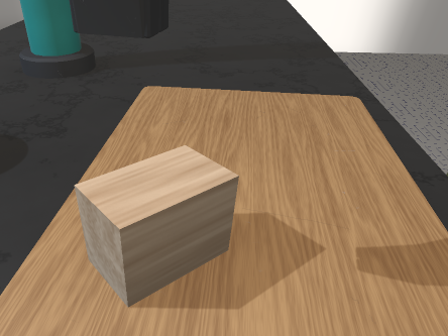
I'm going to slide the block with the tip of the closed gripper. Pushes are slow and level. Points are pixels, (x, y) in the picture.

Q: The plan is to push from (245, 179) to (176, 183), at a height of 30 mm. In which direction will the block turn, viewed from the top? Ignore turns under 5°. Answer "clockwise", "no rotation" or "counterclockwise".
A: counterclockwise
